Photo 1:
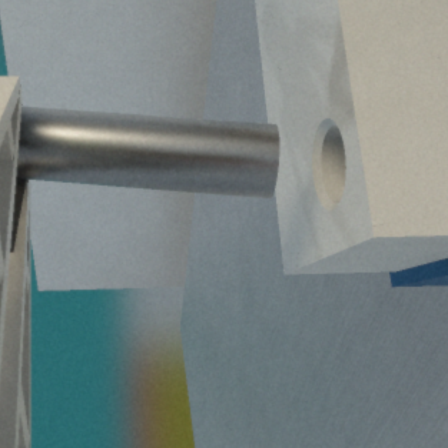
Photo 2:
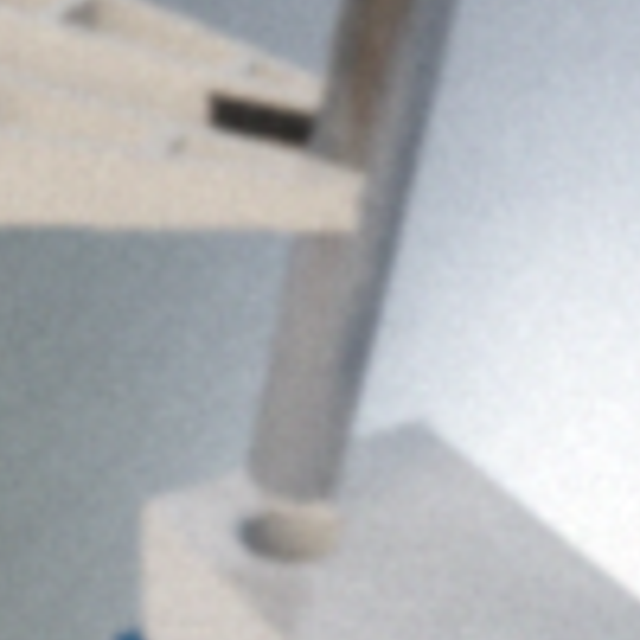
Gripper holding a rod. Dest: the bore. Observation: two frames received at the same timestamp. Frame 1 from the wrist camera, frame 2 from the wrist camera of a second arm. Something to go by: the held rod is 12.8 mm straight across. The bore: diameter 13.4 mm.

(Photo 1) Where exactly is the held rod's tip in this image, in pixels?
(272, 161)

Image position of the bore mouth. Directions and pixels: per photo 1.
(327, 164)

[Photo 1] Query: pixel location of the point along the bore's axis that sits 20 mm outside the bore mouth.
(211, 167)

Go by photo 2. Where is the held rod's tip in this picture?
(293, 473)

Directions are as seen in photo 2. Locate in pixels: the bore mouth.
(289, 529)

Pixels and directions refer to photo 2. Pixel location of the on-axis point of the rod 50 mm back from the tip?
(370, 131)

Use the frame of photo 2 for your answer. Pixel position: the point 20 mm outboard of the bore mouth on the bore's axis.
(297, 403)

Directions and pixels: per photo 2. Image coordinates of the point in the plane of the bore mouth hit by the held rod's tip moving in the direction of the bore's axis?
(289, 532)

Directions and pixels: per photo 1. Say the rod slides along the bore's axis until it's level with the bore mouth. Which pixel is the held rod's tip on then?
(328, 160)

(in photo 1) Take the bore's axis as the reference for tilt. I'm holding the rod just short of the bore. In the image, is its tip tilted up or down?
Down

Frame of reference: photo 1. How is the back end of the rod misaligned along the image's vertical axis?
Tilted up

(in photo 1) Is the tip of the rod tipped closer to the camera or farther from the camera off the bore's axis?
closer

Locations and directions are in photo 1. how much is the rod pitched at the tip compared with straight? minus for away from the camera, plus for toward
+6°

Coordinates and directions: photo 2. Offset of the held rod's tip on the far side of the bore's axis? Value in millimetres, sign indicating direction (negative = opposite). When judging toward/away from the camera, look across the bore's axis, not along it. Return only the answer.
-0.8
